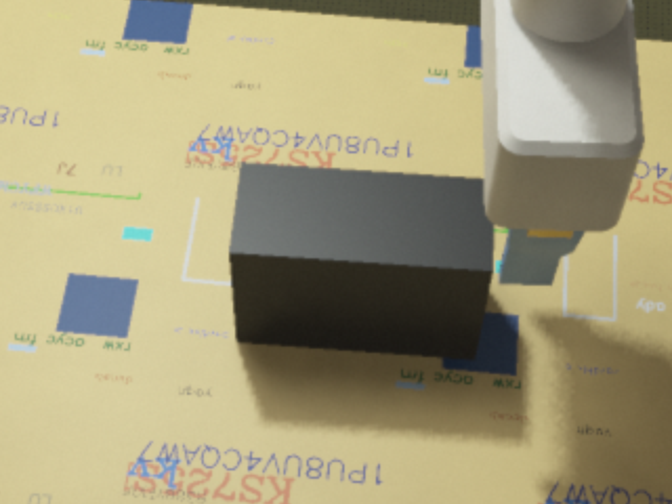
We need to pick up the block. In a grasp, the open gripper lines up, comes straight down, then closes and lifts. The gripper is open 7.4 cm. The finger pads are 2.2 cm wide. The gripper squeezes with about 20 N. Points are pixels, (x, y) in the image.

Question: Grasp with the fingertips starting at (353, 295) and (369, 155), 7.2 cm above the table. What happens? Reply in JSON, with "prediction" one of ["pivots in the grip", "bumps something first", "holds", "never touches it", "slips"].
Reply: {"prediction": "holds"}
